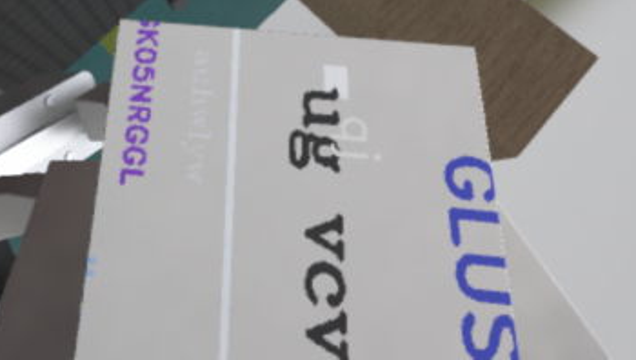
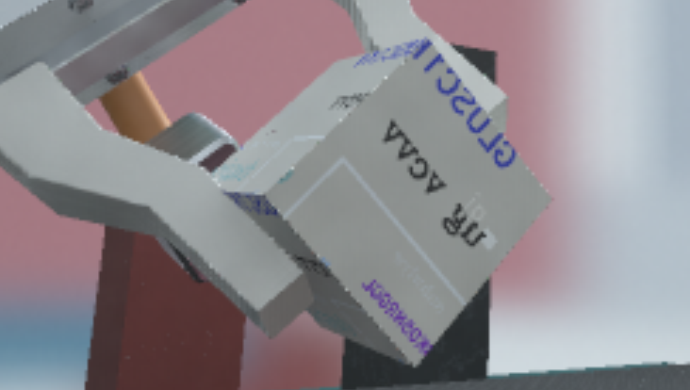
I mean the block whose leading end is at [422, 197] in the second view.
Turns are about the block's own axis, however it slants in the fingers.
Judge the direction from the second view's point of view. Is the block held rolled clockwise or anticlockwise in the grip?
anticlockwise
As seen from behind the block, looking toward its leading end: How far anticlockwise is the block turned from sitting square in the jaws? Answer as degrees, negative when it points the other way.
-5
